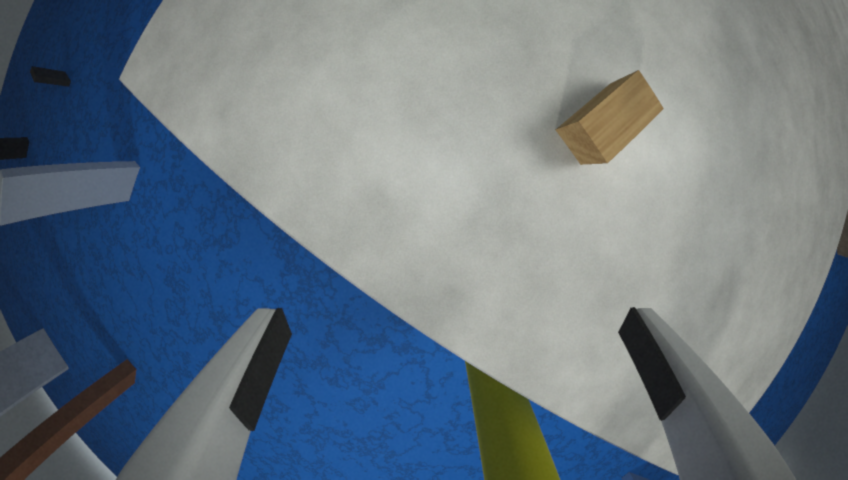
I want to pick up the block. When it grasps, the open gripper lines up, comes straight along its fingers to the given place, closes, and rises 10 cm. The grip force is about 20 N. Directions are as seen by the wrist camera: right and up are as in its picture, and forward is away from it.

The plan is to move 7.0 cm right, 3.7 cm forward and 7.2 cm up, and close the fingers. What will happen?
It slips out as the fingers close.
